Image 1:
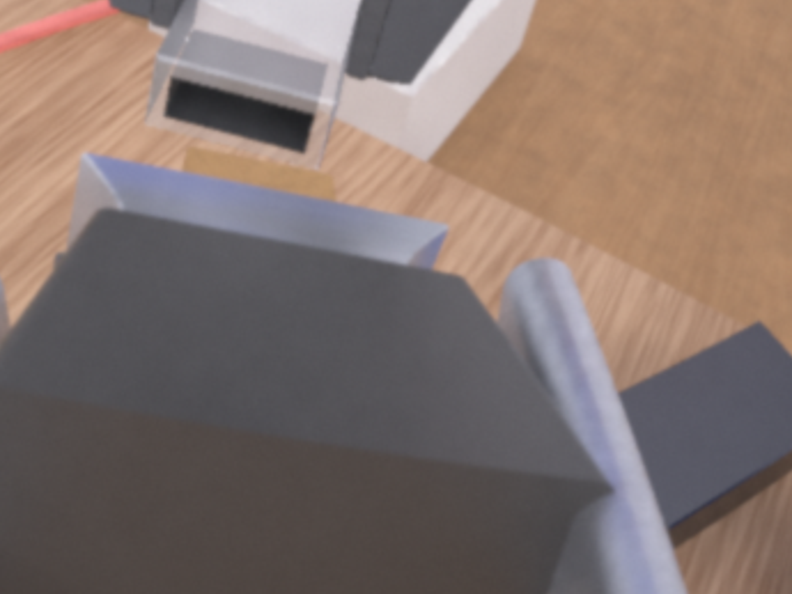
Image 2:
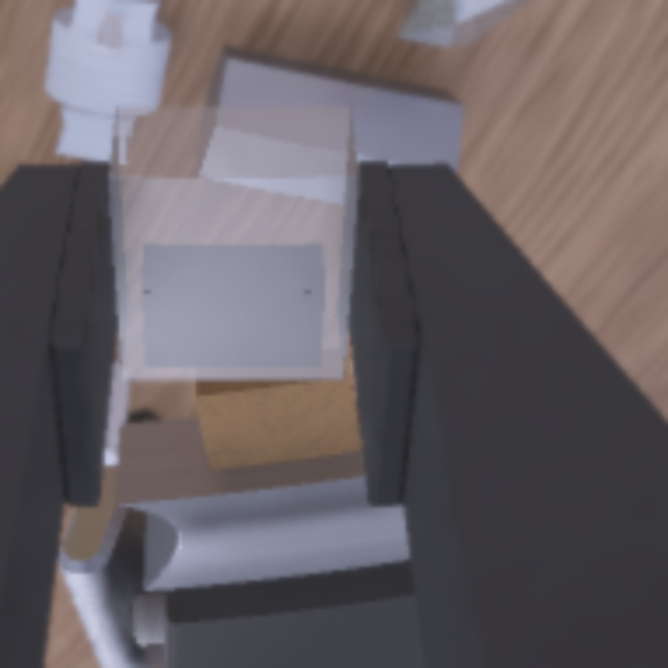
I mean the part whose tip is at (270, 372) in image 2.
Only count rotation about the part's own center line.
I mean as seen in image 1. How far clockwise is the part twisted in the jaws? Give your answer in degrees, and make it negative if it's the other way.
13
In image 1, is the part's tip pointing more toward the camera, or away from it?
away
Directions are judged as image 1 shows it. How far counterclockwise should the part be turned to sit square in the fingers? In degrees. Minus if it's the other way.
13
